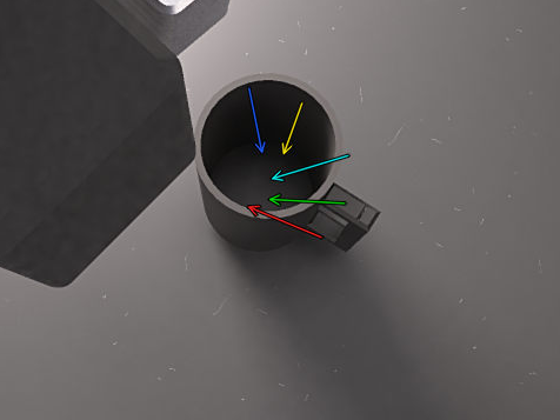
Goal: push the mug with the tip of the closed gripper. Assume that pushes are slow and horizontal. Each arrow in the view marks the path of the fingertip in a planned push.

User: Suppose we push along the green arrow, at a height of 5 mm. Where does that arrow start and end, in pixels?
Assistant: From (344, 203) to (269, 199)

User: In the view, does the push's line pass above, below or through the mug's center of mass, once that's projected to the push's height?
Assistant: Through it

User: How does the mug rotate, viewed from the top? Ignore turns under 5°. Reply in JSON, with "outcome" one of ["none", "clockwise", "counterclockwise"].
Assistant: {"outcome": "none"}
